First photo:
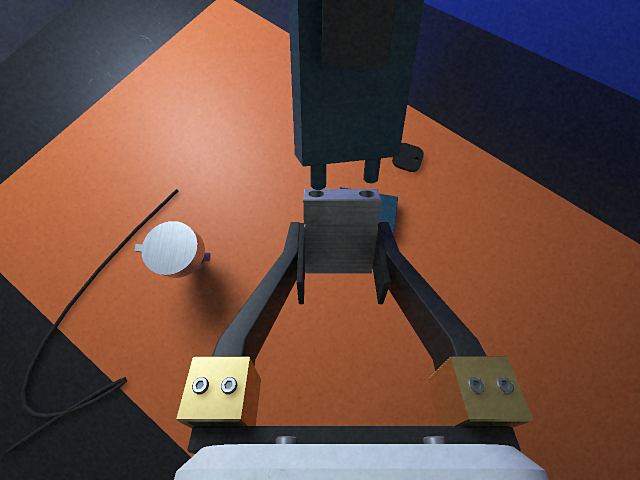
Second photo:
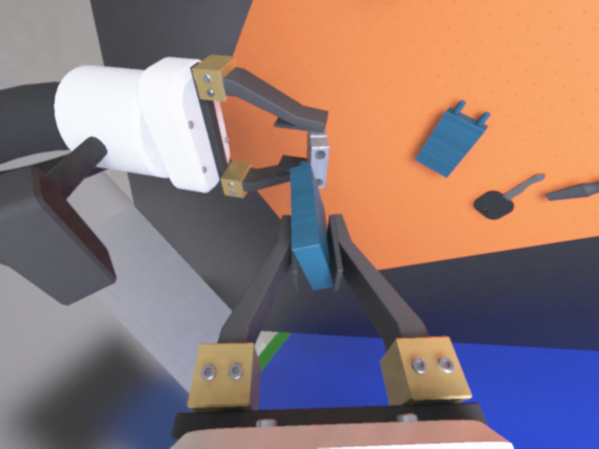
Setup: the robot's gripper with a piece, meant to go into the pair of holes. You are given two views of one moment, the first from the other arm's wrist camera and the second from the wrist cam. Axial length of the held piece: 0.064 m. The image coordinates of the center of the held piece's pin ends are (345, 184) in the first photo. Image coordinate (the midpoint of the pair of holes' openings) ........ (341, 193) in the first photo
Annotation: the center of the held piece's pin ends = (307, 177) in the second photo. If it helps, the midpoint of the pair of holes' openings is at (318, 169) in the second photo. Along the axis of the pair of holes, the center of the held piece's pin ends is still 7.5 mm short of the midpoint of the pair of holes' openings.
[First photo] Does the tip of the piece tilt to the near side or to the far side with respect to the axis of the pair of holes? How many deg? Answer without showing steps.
0°

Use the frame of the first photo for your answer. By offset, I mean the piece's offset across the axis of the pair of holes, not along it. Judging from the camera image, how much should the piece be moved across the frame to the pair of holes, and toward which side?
1 mm toward the left

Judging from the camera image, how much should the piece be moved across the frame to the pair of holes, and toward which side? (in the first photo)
1 mm toward the left

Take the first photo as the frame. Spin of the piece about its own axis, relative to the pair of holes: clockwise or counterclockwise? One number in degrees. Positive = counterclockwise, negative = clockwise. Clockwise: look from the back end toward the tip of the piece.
16

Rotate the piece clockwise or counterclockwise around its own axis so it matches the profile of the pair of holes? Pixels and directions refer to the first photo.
clockwise

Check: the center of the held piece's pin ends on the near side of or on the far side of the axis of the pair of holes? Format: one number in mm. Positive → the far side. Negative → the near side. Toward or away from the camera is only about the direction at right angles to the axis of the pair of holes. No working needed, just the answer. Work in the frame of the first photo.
-7

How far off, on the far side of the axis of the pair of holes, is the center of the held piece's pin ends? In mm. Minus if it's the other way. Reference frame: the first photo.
-7
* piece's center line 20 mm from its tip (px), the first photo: (348, 127)
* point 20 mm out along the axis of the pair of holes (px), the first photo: (344, 143)
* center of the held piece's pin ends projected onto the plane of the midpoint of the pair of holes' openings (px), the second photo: (306, 170)

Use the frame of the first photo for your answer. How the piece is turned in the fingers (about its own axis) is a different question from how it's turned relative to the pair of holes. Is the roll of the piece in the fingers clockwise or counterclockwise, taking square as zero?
counterclockwise
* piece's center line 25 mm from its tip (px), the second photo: (310, 207)
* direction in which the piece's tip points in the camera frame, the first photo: [0.00, 0.83, 0.56]
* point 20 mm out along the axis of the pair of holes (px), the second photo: (321, 191)
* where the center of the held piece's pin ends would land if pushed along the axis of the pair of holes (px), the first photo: (343, 202)

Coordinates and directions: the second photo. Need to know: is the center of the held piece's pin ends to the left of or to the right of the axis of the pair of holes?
left

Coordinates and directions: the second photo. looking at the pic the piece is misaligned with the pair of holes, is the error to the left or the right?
to the left
